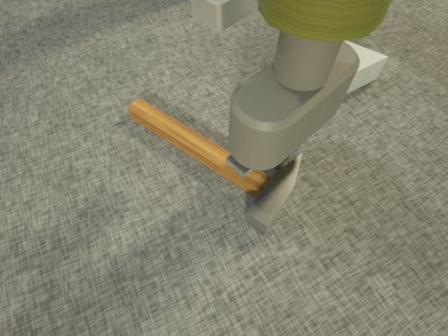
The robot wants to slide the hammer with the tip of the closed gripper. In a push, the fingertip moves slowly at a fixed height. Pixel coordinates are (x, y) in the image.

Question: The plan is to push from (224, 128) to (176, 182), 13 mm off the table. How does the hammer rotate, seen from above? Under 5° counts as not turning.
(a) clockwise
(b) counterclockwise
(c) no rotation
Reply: b
